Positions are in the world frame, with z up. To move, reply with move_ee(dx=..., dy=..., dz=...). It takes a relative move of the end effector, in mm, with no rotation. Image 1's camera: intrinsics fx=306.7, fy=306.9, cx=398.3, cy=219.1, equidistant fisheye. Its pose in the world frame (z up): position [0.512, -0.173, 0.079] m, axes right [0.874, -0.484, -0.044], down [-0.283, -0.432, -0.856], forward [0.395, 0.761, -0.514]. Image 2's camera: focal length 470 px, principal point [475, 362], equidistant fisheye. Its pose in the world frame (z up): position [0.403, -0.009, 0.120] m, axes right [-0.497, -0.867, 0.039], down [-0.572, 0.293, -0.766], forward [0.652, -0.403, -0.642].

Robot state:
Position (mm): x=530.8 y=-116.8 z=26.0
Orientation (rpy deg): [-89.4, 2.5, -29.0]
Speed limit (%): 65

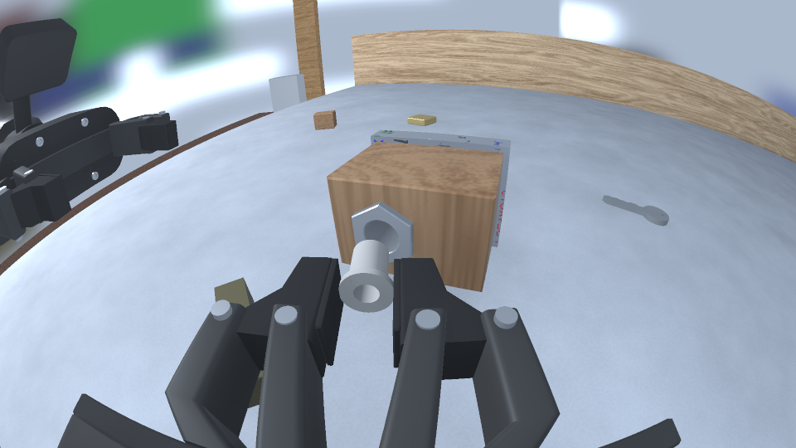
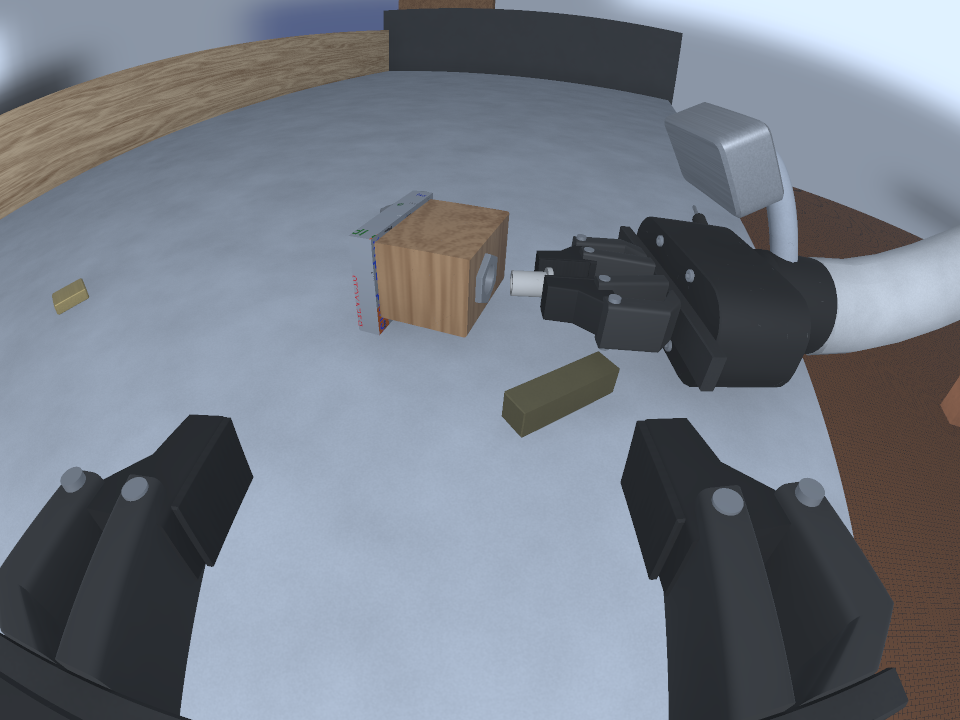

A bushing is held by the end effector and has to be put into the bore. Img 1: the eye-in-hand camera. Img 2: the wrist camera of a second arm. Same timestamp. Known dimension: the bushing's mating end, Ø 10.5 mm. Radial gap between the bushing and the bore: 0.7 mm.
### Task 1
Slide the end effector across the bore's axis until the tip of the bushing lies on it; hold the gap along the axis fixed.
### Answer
move_ee(dx=-0.5, dy=0.6, dz=-0.1)
